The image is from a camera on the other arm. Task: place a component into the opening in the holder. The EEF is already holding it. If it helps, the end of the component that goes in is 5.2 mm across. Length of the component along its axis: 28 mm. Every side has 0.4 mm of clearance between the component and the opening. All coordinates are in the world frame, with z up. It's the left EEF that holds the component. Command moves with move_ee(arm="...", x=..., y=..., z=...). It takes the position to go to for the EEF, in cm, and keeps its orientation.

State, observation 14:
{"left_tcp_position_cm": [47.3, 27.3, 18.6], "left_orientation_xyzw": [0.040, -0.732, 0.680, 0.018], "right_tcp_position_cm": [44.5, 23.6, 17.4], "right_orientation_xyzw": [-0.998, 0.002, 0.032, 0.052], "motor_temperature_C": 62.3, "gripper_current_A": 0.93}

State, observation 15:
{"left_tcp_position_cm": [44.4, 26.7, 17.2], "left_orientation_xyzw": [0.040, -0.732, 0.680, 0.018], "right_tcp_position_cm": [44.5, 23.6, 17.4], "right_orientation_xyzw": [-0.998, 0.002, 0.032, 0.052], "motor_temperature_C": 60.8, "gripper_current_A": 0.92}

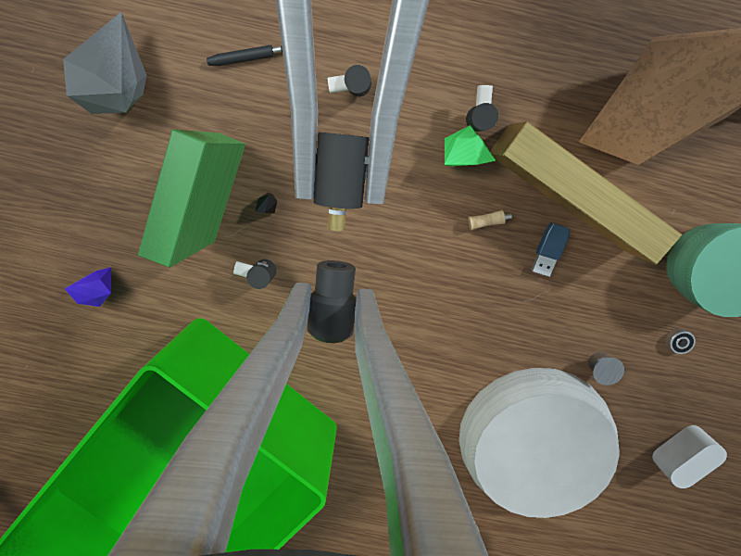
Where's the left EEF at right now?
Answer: [44.4, 26.7, 17.2]

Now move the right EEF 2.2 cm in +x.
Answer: move_ee(arm="right", x=46.7, y=23.6, z=17.4)
